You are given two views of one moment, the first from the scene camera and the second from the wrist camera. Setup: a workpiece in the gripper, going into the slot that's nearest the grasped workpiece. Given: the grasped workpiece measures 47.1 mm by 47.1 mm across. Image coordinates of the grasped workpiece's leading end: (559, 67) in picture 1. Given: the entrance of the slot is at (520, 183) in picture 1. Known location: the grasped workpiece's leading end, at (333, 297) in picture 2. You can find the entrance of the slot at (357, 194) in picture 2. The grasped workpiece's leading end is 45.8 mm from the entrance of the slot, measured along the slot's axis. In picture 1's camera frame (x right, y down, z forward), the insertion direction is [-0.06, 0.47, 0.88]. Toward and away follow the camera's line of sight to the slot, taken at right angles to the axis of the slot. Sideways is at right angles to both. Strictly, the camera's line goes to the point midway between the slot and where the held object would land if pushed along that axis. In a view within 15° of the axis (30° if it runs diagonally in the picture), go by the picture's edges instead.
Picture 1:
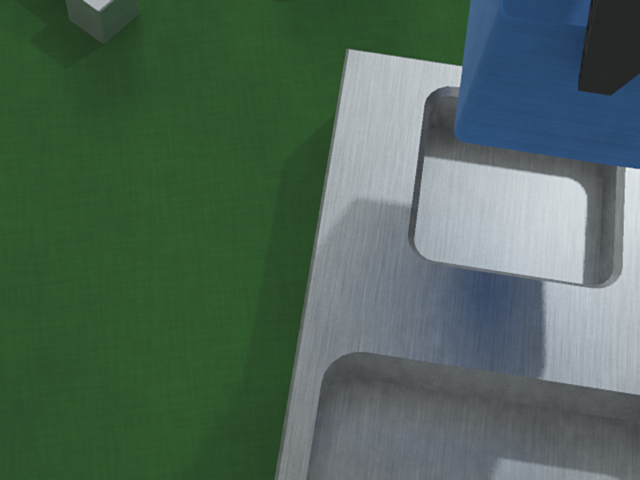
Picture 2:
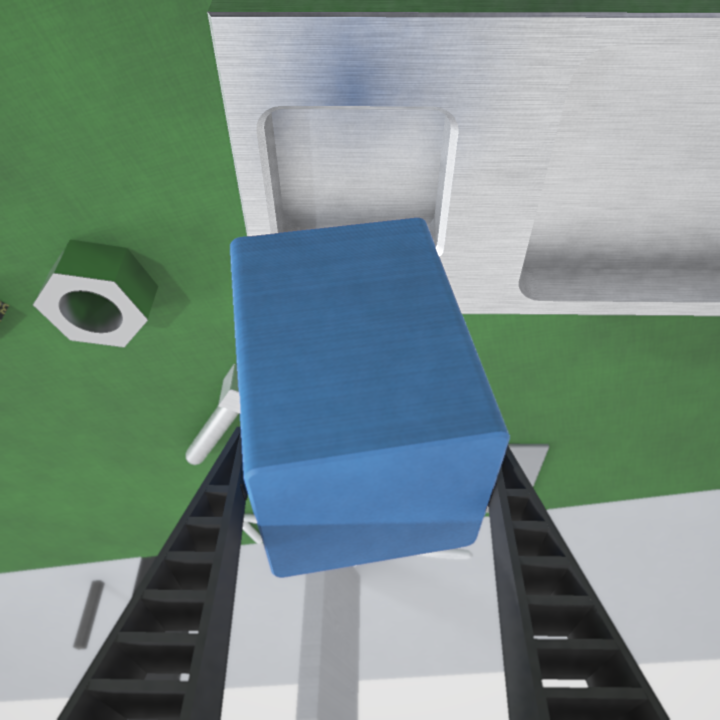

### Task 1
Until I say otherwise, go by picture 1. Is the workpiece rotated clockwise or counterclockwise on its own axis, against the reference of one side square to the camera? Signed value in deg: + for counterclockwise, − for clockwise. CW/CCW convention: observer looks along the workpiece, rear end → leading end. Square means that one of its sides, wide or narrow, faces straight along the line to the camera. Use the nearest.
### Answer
+19
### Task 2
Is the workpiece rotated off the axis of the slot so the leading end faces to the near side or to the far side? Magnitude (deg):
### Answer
Far side, 10°
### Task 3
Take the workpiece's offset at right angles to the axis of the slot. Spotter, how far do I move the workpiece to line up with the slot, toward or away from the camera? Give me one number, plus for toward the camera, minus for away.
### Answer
+5.5 mm
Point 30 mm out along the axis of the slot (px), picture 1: (544, 122)
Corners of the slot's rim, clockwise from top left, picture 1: (433, 89), (620, 117), (614, 285), (413, 253)
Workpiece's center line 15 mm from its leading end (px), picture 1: (574, 39)
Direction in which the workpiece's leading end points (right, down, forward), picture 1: [-0.03, 0.30, 0.95]
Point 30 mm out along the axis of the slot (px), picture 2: (355, 258)
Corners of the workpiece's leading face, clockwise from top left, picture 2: (231, 238), (424, 217), (412, 344), (257, 365)
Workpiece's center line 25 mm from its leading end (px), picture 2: (348, 370)
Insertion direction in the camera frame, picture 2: [0.02, -0.77, 0.64]
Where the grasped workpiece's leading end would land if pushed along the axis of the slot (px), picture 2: (339, 194)
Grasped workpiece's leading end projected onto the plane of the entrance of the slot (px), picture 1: (522, 165)
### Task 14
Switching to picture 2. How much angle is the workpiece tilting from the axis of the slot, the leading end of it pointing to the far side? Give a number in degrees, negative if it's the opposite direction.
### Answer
+1
